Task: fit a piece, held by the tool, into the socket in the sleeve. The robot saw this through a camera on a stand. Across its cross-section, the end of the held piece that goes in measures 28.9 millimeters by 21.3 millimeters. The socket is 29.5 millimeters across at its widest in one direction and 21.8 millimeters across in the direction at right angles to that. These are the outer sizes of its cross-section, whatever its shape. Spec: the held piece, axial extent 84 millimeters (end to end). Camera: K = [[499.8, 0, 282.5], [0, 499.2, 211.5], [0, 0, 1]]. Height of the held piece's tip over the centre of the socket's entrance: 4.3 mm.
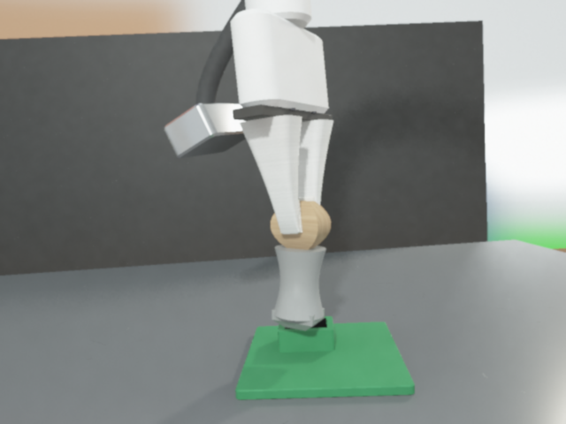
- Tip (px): (298, 326)
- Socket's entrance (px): (305, 323)
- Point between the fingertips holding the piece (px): (300, 229)
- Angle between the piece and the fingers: 7°
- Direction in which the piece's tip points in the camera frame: [-0.02, 1.00, 0.09]
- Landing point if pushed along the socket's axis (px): (298, 332)
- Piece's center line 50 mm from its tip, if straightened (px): (294, 252)

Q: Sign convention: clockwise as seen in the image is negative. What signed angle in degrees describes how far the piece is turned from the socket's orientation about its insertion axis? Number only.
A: -23

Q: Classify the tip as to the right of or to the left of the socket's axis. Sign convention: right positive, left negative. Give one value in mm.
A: -5

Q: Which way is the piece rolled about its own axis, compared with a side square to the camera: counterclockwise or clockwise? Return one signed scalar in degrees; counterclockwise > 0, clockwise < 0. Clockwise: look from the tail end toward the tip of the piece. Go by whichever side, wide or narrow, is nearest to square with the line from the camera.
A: -24

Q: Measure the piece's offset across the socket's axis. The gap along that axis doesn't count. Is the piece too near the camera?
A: Yes

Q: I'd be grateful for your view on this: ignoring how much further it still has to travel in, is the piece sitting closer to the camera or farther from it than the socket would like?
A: closer
